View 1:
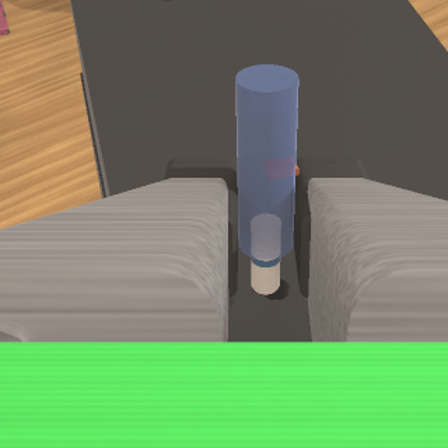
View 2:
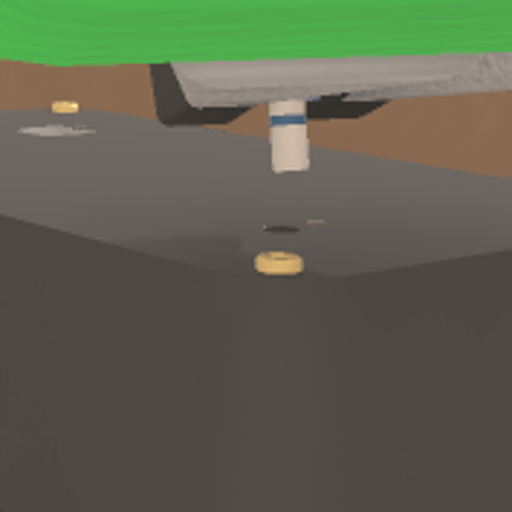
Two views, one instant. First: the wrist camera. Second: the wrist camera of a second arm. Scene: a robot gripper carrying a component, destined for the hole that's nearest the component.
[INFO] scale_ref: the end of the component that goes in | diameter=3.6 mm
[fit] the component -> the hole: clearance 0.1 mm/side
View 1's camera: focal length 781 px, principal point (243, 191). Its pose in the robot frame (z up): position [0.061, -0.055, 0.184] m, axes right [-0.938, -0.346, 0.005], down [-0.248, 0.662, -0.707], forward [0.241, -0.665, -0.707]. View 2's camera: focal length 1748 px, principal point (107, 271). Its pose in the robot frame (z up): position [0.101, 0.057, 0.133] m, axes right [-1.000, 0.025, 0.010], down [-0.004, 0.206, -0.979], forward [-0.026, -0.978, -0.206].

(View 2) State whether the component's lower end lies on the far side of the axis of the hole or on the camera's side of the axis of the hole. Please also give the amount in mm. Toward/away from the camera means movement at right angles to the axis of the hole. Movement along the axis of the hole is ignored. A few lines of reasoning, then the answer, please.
View 2: tip at (291, 170), hole at (281, 229)
View 1: tip at (265, 286), hole at (275, 288)
Let g be the gap along the axis, d the offset away from view 2's camera, and s the offset to the right in view 2
s ≈ 0.8 mm
In view 2 it looks 5.8 mm out along the axis: 0.98 g + 0.18 d = 5.8
In view 1 it looks 0.3 mm out along the axis: 0.62 g + 0.72 d - 0.31 s = 0.3
Solving: g = 6.9 mm, d = -5.1 mm
=> Camera's side, 5.1 mm
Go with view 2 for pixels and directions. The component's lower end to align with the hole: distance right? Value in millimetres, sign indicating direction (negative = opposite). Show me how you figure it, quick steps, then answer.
Tip at (291, 170), hole at (281, 229)
Gap along the axis ≈ 6.8 mm
Pushed straight in, it lands at (289, 238)
Its miss has a component of 8.3 px right
Scale that way ≈ 10.0 px/mm
Offset = 8.3 / 10.0 = 0.8 mm
=> -0.8
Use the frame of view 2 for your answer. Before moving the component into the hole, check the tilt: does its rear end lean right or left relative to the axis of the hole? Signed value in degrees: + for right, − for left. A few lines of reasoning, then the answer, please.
Tip at (291, 170)
10 mm back along its center line: (284, 69)
If it were straight, that would be at (294, 68)
The difference has a component of 10.4 px left
At about 10.3 px/mm, that's 10.4 / 10.3 = 1.0 mm
Its rear end leans asin(1.0 / 10) = 6° that way, so its tip points right
=> -6
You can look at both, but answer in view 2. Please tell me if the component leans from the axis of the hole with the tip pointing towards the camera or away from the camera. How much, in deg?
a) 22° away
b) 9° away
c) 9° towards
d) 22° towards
c
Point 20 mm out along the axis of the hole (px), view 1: (281, 182)
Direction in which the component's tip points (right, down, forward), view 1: [0.01, 0.83, 0.56]
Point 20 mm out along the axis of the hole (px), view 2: (287, 31)
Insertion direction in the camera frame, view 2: [-0.01, 0.98, 0.21]
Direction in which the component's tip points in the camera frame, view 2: [0.07, 1.00, 0.04]
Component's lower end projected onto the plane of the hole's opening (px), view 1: (264, 318)
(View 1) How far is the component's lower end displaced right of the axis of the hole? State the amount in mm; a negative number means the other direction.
-1.3
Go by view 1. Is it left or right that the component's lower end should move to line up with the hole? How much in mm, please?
Right, 1.3 mm
